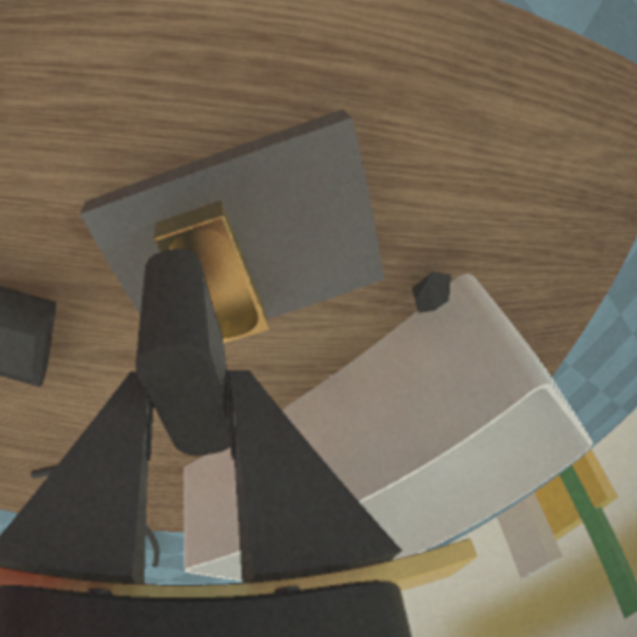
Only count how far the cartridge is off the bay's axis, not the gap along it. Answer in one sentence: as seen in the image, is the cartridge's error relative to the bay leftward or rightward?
Its error is leftward.
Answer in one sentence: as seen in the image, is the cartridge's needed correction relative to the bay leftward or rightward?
Its needed correction is rightward.
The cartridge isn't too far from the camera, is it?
Yes, it is.
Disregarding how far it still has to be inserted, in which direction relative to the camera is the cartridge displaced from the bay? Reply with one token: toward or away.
away
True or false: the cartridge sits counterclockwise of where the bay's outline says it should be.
False.
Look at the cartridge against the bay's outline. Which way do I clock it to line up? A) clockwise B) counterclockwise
B
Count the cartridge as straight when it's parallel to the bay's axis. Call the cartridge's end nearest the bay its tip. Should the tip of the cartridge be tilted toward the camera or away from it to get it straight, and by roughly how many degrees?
Toward the camera, 3°
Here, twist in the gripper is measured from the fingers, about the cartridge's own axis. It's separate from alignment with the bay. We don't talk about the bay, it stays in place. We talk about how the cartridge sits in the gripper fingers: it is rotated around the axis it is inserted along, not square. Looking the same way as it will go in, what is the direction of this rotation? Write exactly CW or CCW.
CCW
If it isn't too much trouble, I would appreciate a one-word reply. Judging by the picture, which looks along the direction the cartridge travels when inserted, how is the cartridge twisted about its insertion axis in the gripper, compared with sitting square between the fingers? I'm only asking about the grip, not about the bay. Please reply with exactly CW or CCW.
CCW
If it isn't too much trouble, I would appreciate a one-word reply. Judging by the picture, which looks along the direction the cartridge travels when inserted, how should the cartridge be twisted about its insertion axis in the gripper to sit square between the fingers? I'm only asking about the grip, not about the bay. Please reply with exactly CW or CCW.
CW
